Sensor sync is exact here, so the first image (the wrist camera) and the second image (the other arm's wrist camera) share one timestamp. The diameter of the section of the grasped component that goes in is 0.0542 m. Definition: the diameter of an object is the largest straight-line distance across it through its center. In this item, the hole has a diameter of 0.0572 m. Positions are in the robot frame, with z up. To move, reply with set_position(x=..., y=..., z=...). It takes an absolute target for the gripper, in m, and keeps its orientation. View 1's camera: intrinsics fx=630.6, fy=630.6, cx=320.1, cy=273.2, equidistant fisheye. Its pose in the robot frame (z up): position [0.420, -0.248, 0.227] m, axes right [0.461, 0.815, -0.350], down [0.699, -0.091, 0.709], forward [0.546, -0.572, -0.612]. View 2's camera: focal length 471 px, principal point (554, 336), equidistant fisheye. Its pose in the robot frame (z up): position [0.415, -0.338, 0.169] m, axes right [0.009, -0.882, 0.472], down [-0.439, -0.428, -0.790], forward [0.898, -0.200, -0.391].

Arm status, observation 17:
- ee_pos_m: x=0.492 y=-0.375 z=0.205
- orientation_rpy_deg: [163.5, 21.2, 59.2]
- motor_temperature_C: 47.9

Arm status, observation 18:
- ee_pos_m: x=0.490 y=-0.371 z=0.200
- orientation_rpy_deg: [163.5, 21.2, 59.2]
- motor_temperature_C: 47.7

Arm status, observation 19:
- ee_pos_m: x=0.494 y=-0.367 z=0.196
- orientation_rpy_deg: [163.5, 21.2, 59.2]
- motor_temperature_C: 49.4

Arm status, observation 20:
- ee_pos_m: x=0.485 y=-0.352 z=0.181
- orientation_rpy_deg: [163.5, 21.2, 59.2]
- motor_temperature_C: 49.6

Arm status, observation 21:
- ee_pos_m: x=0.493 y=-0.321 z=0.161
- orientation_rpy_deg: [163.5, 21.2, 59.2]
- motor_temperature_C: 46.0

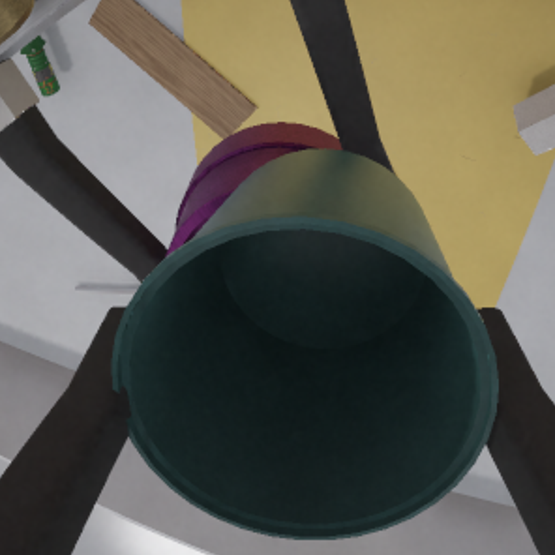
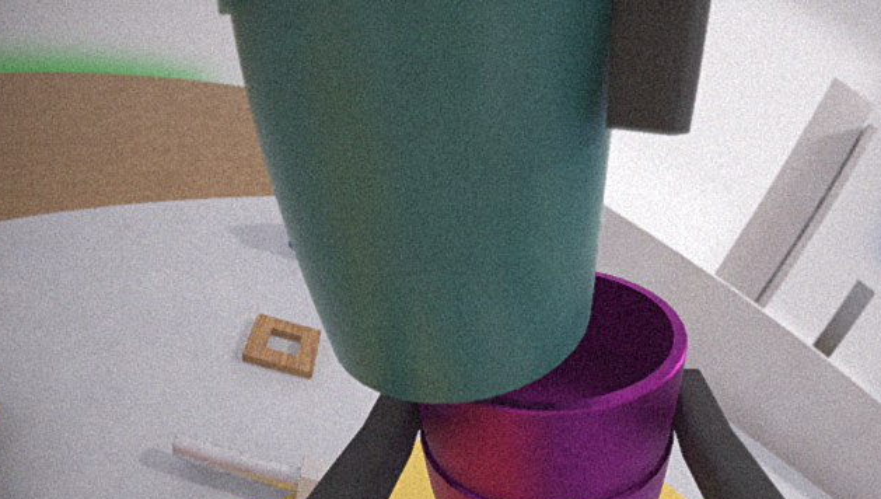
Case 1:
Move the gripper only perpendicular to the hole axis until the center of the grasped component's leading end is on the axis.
set_position(x=0.501, y=-0.337, z=0.170)
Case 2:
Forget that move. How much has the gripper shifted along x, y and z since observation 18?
x=0.003 y=0.050 z=-0.039
